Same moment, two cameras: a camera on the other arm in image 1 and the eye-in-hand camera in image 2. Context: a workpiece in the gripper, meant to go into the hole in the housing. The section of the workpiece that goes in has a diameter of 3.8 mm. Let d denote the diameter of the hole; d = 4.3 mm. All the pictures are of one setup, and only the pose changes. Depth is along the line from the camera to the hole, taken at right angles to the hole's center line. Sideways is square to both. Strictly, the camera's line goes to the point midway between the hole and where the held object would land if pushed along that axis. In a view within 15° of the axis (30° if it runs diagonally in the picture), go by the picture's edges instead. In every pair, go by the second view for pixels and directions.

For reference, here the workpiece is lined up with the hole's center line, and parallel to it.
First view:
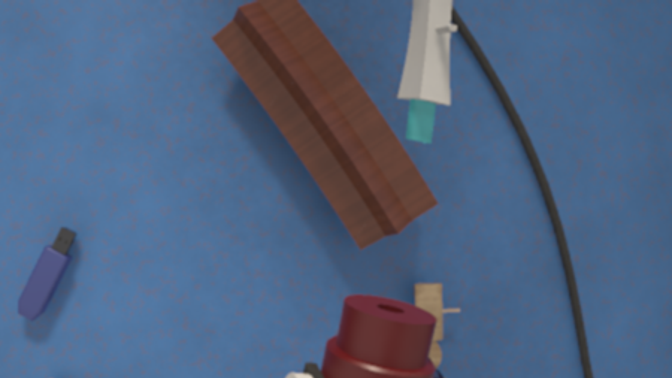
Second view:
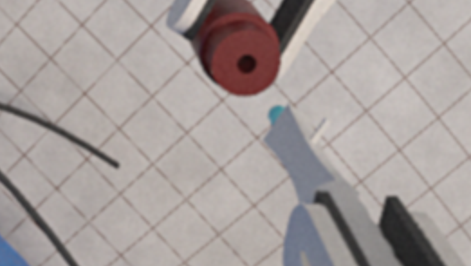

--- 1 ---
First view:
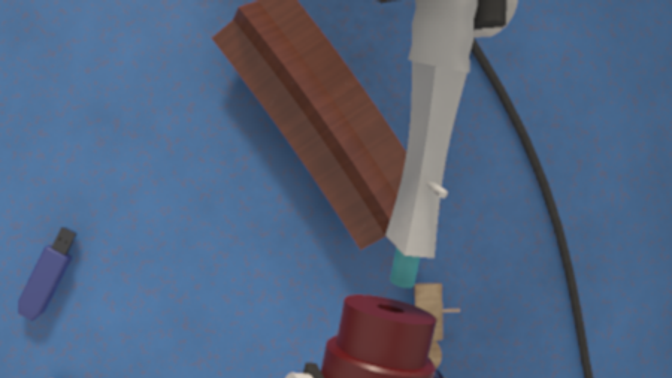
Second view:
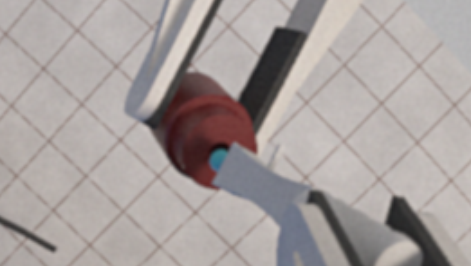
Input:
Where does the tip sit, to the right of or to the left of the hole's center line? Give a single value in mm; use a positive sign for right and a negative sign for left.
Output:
-1.4

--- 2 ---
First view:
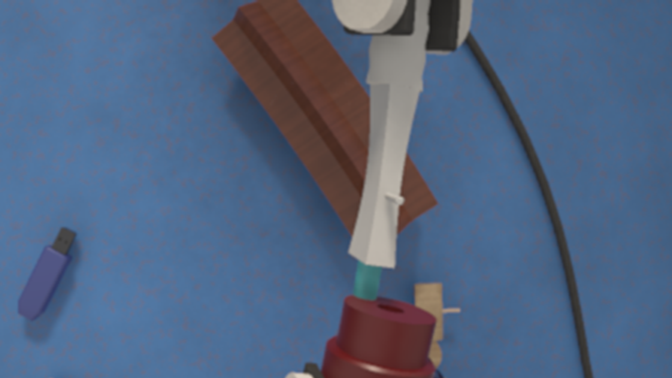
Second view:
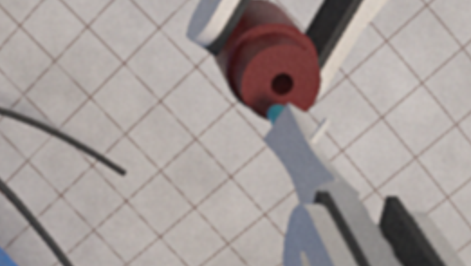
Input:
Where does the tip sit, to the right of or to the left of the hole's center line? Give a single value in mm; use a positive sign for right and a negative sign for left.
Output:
-0.1
